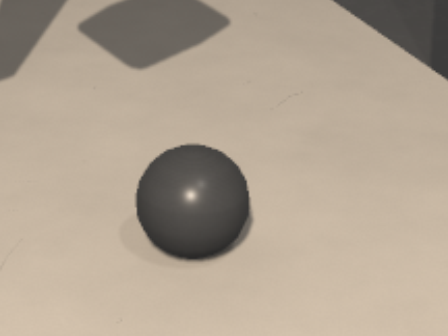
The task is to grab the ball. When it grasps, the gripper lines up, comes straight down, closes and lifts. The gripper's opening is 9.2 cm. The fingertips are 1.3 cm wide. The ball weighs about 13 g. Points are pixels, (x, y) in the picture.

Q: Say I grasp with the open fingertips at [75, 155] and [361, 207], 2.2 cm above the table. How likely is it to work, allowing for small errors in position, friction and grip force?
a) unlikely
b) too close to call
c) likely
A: b
